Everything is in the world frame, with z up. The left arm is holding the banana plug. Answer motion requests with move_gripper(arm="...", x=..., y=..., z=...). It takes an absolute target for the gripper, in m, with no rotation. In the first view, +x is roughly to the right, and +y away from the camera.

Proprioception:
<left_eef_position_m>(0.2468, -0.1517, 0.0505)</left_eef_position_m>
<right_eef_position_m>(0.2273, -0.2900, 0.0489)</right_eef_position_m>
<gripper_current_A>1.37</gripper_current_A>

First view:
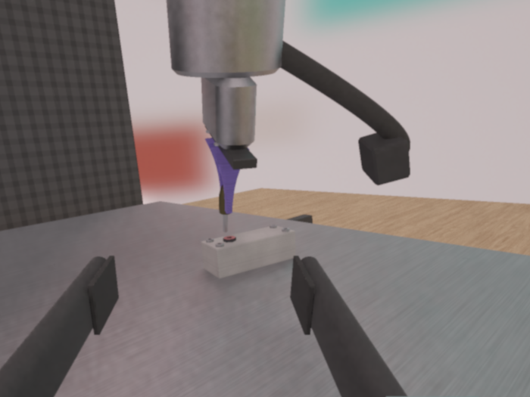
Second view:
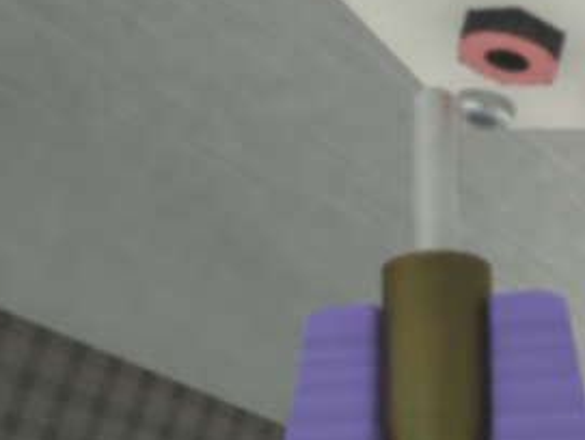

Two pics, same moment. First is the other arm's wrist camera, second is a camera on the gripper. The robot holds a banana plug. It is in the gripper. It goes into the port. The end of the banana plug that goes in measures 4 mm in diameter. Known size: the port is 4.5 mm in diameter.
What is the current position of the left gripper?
(0.2468, -0.1517, 0.0505)

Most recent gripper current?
1.37 A

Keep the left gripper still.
move_gripper(arm="left", x=0.2468, y=-0.1517, z=0.0505)
